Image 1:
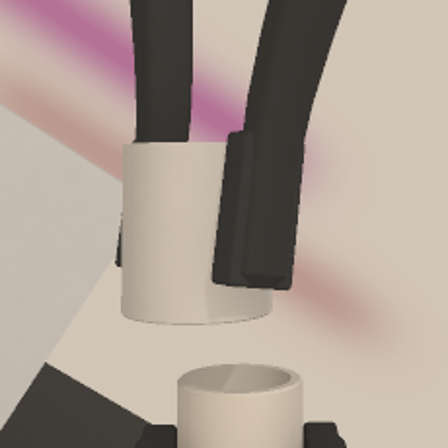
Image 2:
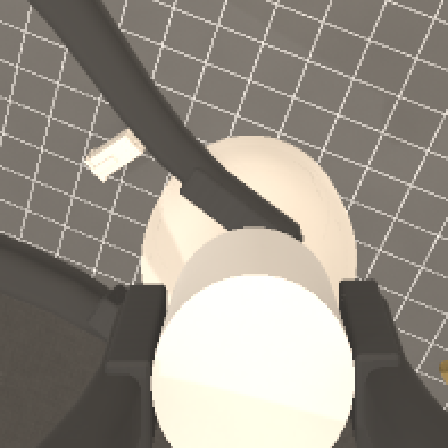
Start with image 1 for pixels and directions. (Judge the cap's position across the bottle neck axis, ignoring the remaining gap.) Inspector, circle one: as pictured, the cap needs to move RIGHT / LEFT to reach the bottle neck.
Right

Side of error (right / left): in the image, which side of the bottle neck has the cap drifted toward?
Left

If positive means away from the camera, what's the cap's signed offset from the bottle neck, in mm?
-4.0 mm

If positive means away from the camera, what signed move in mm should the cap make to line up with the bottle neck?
+4.0 mm
